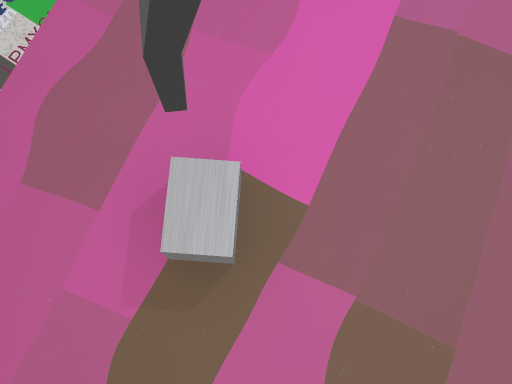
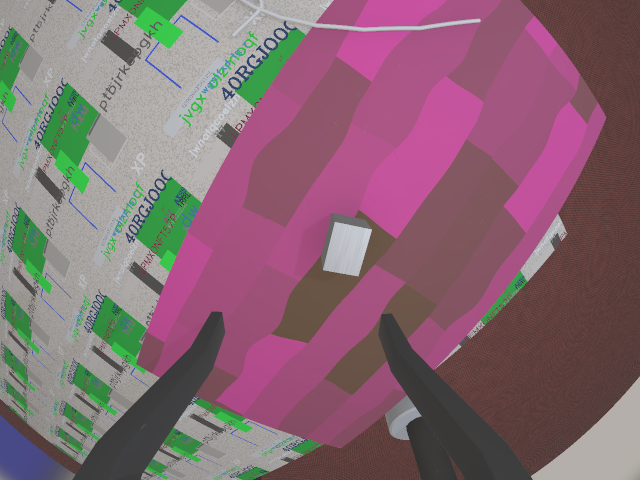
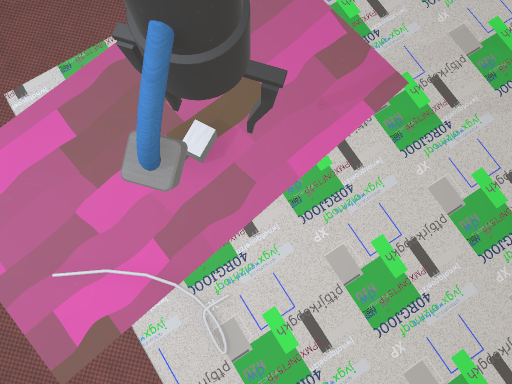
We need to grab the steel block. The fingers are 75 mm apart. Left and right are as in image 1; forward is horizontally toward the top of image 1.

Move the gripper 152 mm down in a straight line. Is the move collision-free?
No
